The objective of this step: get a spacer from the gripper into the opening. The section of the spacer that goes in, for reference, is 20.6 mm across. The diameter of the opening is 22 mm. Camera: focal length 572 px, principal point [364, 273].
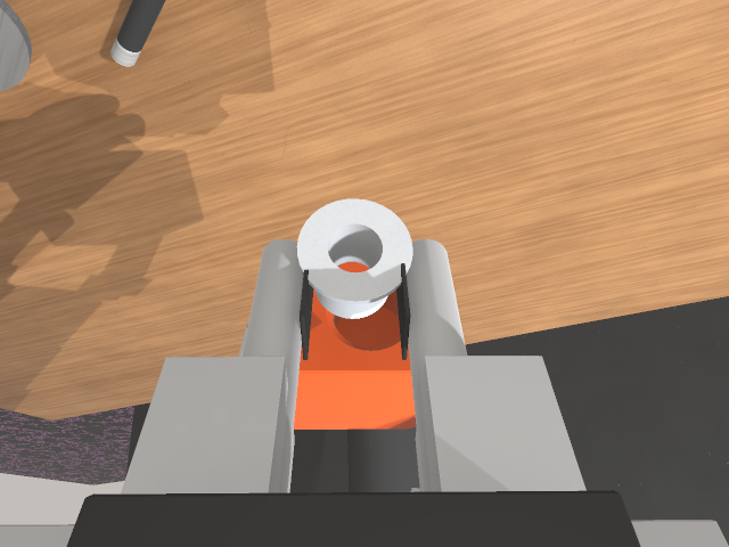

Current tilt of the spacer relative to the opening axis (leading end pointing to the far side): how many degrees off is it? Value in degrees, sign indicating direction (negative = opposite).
6.6
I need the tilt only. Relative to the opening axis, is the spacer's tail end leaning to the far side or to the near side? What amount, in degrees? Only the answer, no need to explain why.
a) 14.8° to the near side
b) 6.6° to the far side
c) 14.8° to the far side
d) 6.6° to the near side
d
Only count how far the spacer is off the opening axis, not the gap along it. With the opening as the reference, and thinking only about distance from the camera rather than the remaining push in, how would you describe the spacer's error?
Further from the camera than the target
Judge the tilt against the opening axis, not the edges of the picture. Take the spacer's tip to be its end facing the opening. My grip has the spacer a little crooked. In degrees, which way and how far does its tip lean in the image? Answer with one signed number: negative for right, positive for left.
2.5°
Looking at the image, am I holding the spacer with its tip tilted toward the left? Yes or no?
Yes
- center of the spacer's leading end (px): [352, 283]
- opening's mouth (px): [370, 309]
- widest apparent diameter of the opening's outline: 76 px
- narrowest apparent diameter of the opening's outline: 67 px
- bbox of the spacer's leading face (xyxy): [314, 250, 389, 318]
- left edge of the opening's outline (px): [332, 308]
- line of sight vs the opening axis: 28.8°
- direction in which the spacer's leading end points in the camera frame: [-0.06, 0.43, 0.90]
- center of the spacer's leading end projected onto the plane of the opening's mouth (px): [352, 304]
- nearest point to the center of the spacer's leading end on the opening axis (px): [371, 288]
